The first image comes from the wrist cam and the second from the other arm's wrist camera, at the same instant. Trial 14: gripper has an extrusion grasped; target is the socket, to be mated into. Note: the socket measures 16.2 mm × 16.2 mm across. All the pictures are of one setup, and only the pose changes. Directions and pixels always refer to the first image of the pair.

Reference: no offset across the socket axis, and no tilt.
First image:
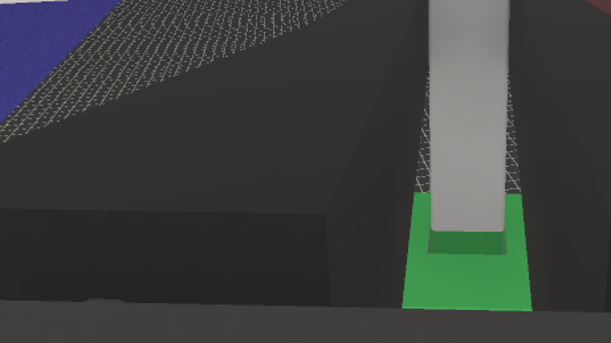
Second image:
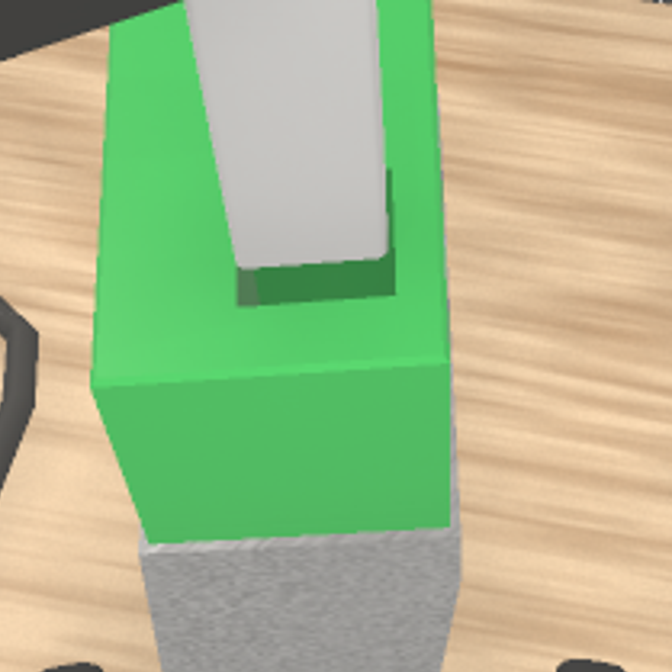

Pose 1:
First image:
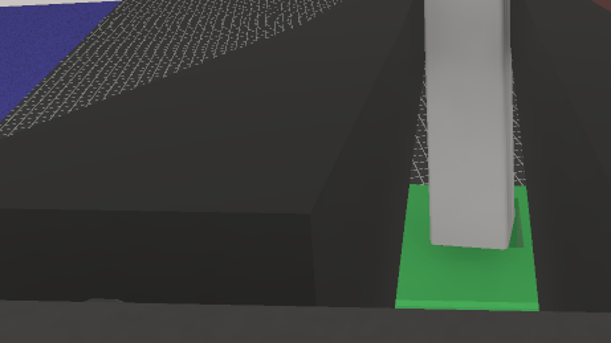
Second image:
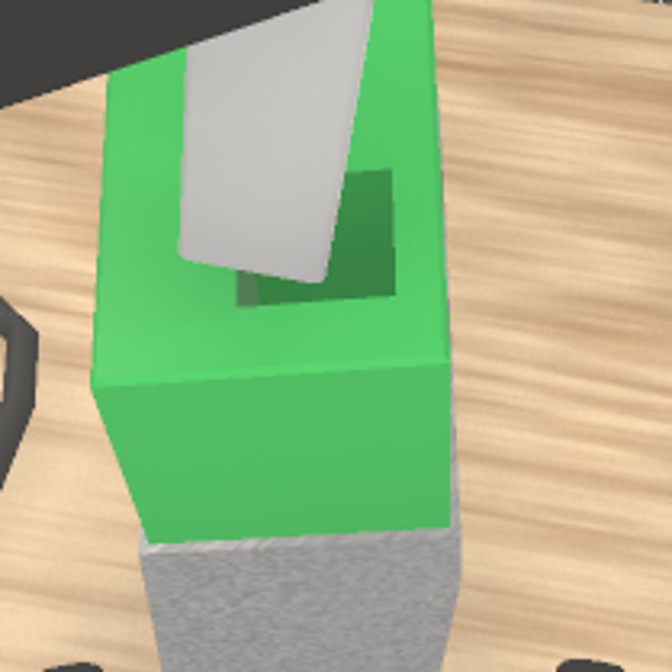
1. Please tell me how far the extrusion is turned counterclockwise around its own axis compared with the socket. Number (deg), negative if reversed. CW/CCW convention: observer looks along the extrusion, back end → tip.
-9

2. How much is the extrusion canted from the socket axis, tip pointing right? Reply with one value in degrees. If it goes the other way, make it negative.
2

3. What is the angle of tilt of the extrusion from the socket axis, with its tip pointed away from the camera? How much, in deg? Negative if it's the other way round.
-11

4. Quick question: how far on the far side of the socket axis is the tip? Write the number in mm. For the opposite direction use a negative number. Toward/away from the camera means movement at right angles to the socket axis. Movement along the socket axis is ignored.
-5

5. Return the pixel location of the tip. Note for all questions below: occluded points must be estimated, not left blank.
(474, 228)

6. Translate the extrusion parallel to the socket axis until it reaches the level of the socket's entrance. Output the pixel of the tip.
(474, 237)

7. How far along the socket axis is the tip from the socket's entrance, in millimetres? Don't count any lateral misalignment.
2 mm

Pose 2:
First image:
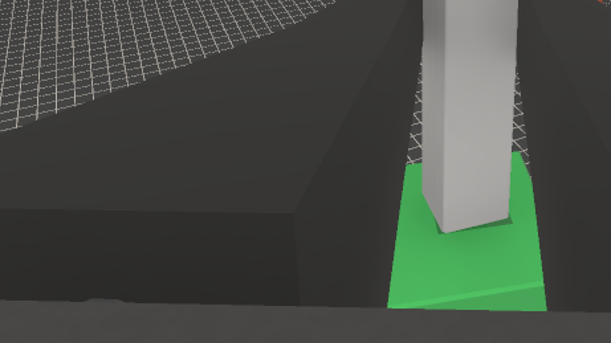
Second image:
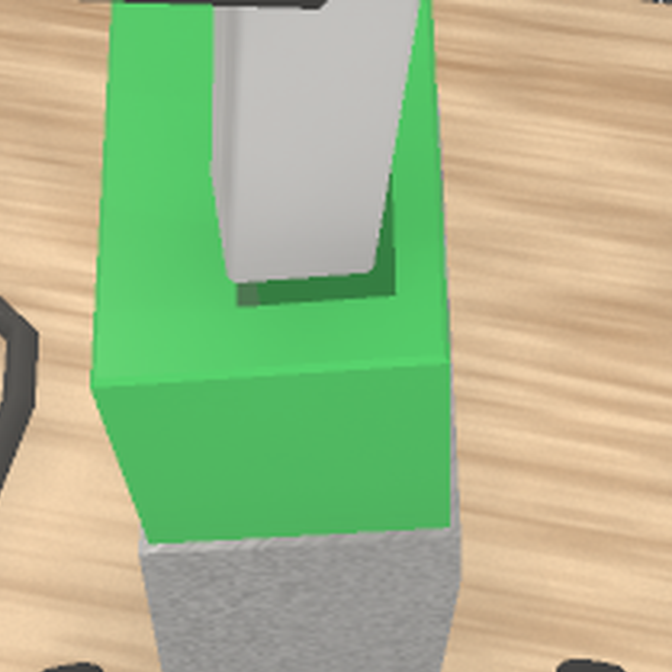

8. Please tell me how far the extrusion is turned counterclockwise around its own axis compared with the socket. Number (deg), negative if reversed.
8

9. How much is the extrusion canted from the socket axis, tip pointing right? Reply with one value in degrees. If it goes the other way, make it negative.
2

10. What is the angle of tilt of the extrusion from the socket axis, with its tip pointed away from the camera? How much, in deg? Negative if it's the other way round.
-9

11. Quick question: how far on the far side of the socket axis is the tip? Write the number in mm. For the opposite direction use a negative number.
-3

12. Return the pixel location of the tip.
(464, 203)

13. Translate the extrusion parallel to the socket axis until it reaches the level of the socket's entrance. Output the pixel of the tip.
(463, 208)

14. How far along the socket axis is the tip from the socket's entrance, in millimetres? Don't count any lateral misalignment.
2 mm

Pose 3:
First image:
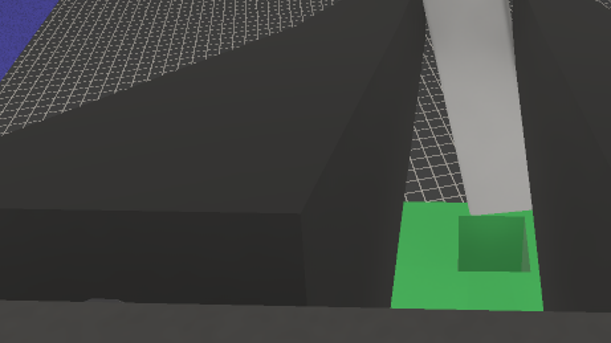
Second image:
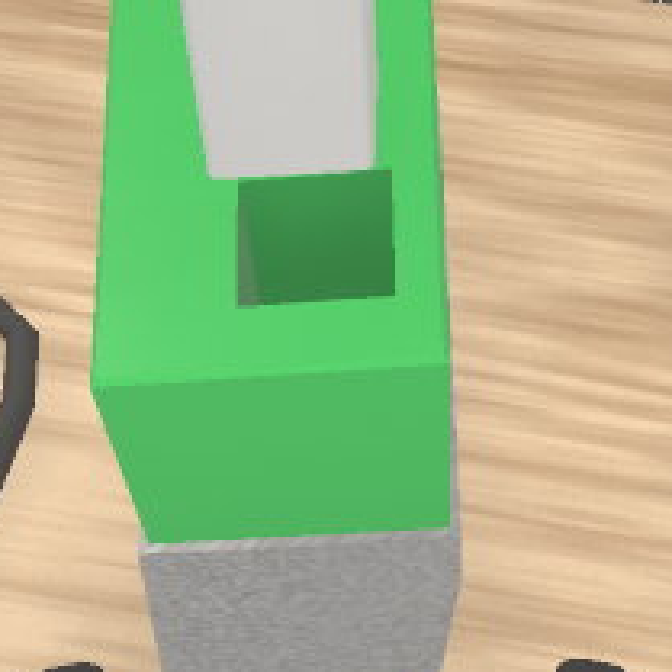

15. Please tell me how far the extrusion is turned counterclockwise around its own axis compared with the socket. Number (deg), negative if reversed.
-2

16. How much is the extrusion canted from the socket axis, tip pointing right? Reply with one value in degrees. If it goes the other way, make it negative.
10

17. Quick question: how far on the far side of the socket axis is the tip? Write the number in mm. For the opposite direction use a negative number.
0

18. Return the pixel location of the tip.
(503, 187)

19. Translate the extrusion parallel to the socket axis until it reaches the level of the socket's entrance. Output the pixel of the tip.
(501, 244)

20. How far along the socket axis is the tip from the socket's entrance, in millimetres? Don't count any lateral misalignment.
18 mm

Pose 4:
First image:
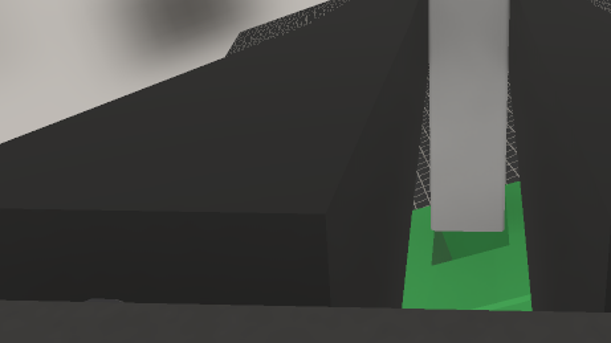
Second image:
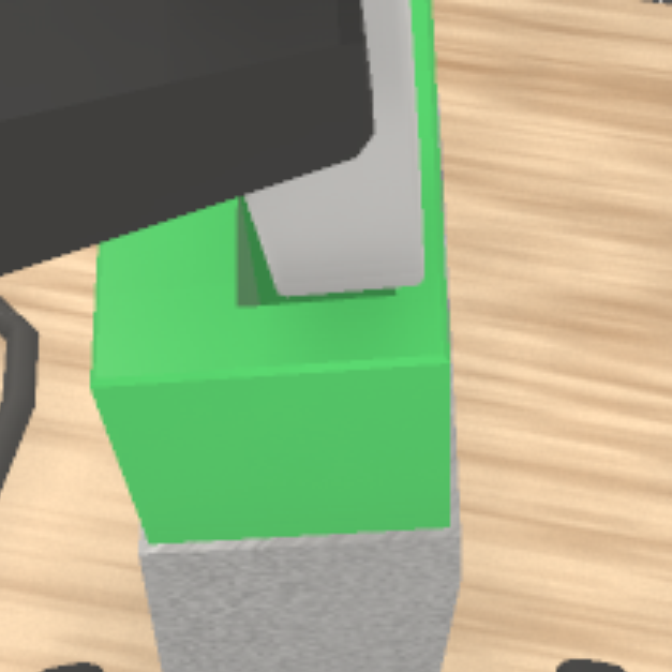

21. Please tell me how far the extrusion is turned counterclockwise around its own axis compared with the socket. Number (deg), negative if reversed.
0

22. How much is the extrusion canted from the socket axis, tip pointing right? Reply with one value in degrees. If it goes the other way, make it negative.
-18

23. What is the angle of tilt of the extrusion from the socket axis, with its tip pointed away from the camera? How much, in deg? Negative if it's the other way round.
5

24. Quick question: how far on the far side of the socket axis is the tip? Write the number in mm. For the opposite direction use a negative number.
3

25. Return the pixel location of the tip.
(467, 208)

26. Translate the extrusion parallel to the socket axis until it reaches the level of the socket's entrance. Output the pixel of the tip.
(471, 218)

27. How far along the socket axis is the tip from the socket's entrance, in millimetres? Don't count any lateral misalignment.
3 mm

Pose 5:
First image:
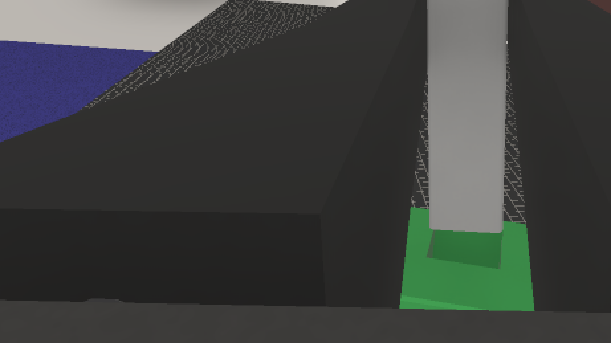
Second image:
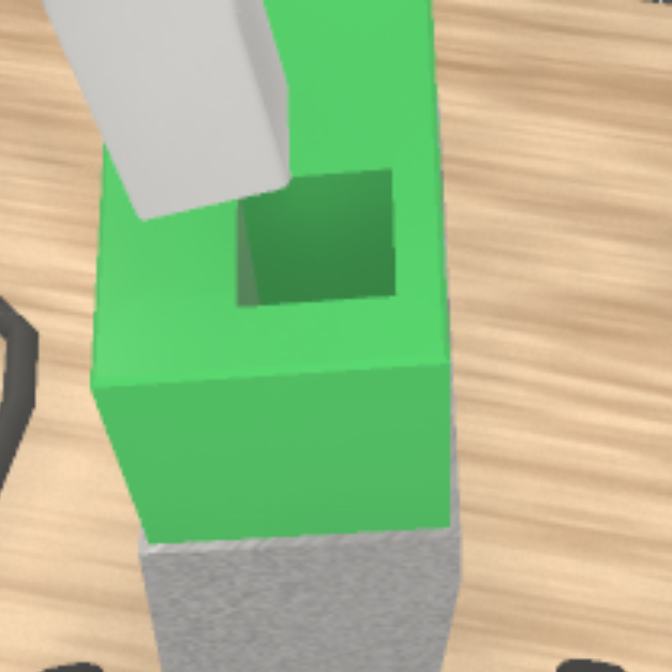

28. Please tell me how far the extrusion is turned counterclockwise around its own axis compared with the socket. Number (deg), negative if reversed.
2

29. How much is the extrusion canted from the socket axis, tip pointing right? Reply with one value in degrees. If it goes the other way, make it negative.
5

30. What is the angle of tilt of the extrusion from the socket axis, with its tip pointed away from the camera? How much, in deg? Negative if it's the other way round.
8

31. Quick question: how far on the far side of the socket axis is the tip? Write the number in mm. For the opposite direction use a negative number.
-9

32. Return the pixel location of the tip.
(467, 208)

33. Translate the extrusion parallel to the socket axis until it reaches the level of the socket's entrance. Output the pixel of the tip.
(461, 264)

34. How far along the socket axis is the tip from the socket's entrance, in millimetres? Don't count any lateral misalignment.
13 mm
